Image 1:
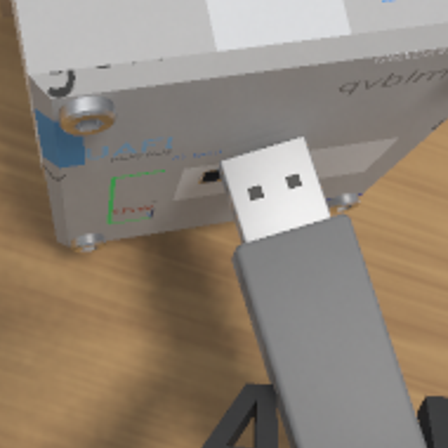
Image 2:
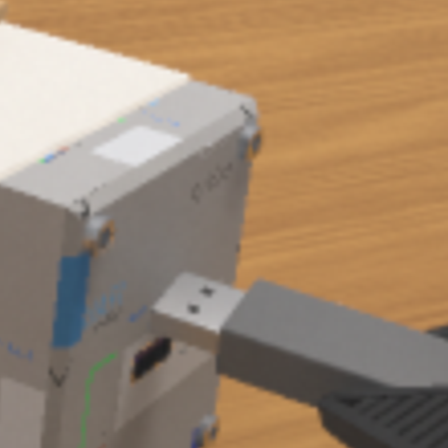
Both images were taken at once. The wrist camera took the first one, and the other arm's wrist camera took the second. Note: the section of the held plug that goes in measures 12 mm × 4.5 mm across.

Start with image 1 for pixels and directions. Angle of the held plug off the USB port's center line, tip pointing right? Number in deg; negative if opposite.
-5.3
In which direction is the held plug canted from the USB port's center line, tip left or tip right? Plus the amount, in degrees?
Left, 5.3 deg
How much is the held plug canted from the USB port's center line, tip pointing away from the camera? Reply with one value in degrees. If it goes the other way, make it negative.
-4.2
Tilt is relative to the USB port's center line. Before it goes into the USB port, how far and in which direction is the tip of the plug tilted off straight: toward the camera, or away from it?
4.2° toward the camera
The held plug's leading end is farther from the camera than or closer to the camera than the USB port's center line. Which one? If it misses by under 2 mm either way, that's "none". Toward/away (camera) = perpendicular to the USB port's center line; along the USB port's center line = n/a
Closer
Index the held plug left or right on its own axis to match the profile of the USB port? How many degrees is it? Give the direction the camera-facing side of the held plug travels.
Right, 8.4 deg
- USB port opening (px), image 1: (243, 171)
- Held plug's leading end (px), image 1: (260, 152)
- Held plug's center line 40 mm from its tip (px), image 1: (352, 436)
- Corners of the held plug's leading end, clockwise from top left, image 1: (219, 160), (304, 134), (299, 144), (217, 169)
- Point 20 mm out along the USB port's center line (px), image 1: (271, 300)
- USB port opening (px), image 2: (152, 355)
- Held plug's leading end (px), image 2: (165, 300)
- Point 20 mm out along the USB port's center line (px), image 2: (264, 396)
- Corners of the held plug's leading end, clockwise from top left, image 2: (182, 270), (179, 293), (147, 332), (150, 308)
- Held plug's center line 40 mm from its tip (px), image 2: (405, 382)
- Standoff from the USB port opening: 0.9 mm
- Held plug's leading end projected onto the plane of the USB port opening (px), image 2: (160, 299)
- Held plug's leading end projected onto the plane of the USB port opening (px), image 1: (258, 146)
